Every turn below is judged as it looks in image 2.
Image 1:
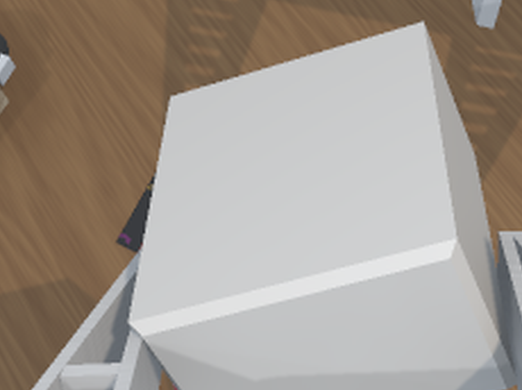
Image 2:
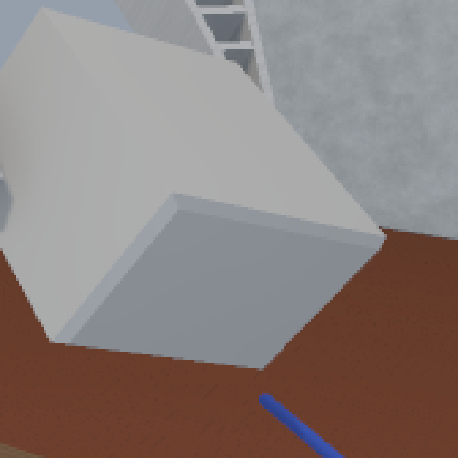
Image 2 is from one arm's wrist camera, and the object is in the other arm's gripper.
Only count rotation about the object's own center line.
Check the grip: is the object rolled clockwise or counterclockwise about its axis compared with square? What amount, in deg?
18 degrees clockwise

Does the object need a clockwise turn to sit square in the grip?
No
